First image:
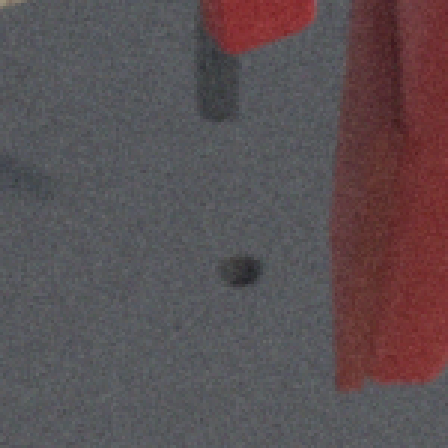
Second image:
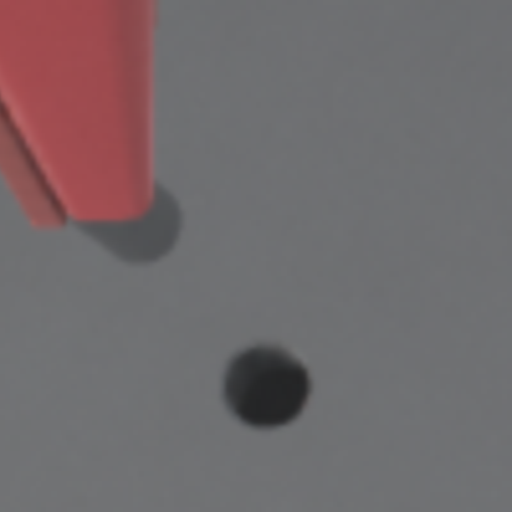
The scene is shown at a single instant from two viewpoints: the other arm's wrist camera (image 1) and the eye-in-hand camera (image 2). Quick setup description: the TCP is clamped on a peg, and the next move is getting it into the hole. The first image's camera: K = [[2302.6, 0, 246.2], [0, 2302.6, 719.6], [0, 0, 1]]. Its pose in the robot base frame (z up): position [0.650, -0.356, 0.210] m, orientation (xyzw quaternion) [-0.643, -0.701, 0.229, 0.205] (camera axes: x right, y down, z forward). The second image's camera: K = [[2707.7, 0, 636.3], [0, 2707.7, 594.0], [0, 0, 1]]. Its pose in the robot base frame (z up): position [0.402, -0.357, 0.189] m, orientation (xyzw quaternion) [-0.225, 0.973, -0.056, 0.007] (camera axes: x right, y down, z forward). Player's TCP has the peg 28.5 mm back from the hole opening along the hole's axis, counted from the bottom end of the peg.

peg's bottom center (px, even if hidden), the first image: (217, 110)
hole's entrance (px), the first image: (239, 269)
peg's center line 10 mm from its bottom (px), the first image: (217, 51)
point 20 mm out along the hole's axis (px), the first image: (237, 143)
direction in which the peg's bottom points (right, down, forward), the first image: [-0.01, 0.41, 0.91]
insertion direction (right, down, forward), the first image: [0.01, 0.59, 0.81]
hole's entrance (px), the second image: (266, 385)
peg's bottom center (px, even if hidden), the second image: (145, 227)
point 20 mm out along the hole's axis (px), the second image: (225, 322)
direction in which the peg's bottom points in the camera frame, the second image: [0.19, 0.16, 0.97]
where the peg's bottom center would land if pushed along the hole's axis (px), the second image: (217, 331)
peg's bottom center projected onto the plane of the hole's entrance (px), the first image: (221, 294)
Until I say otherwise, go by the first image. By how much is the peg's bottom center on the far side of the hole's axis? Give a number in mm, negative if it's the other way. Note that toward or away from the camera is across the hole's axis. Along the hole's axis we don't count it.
-4
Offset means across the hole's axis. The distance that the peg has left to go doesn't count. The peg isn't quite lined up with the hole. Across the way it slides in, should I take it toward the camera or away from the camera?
away
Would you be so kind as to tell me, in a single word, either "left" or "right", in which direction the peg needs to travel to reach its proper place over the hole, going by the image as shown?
right
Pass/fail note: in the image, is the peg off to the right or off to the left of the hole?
Off to the left
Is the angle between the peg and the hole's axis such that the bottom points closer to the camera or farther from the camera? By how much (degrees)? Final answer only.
farther, 12°
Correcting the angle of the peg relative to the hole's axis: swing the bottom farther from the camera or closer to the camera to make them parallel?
closer
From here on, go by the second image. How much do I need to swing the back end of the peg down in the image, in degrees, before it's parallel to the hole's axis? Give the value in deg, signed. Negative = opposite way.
+3
